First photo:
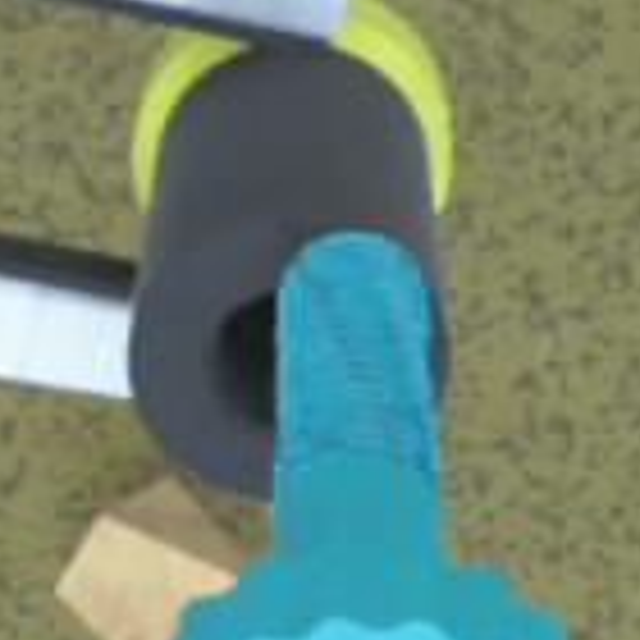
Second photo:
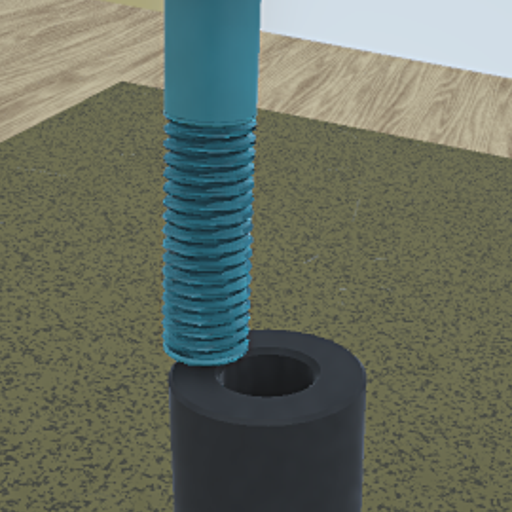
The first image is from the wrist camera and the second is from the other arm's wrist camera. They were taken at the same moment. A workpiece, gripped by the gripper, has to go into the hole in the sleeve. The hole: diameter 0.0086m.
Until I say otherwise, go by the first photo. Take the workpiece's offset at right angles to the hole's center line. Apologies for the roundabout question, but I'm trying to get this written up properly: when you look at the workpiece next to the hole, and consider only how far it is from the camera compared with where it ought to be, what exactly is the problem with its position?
It's too close to the camera
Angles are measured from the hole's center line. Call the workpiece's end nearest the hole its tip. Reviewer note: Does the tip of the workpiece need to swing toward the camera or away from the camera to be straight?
The tip needs to swing 3° away from the camera.
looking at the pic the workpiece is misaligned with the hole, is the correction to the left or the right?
to the left
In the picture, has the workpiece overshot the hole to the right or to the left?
It has overshot to the right.
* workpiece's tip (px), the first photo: (352, 293)
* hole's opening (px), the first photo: (288, 364)
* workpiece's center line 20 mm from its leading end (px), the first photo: (356, 500)
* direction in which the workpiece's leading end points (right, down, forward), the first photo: [-0.06, -0.34, 0.94]
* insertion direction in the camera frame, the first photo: [-0.06, -0.30, 0.95]
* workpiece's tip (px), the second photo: (205, 348)
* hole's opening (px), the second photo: (267, 370)
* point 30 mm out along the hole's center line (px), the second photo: (266, 36)
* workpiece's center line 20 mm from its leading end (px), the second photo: (210, 136)
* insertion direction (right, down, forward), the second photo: [-0.02, 0.92, 0.39]
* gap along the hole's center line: 1.3 mm
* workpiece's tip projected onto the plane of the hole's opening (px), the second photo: (206, 361)
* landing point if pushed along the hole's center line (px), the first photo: (351, 282)
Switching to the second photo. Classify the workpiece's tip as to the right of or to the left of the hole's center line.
left
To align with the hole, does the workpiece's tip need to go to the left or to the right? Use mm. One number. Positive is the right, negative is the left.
5.6
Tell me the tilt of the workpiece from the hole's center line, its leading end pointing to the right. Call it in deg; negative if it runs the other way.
-3
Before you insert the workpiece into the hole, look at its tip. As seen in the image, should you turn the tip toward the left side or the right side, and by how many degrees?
The right side, 3 degrees
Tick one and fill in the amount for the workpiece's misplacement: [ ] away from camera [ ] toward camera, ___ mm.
Away from camera, 2.2 mm
